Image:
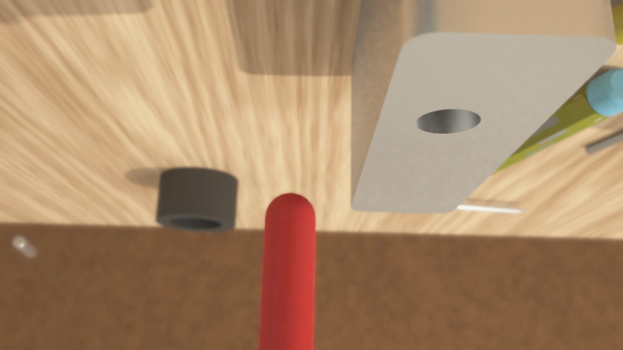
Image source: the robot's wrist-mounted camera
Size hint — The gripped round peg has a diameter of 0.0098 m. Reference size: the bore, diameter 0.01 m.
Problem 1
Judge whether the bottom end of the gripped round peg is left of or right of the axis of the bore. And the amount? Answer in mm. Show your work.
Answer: Tip at (291, 193), bore at (447, 121)
Gap along the axis ≈ 5.3 mm
Pushed straight in, it lands at (292, 168)
Its miss has a component of 153.7 px left
Scale that way ≈ 5.67 px/mm
Offset = 153.7 / 5.67 = 27.1 mm
So: Left, 27.1 mm
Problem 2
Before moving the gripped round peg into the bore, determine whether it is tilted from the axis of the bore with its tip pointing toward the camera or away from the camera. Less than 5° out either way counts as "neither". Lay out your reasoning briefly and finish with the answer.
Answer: If it were straight, the gripped round peg would be seen about 74° from end-on
It's seen about 74° from end-on
Its back end leans 74 - 74 = 0°
So: neither
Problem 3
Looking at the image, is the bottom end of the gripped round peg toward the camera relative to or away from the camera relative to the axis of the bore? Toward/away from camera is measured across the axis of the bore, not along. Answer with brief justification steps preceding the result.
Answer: Tip at (291, 193), bore at (447, 121)
Gap along the axis ≈ 5.3 mm
Pushed straight in, it lands at (292, 168)
Its miss has a component of 45.0 px away from the camera
Scale that way ≈ 1.94 px/mm
Offset = 45.0 / 1.94 = 23.2 mm
So: Away
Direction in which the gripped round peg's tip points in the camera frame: [0.02, -0.95, 0.30]
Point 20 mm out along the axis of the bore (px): (454, 248)
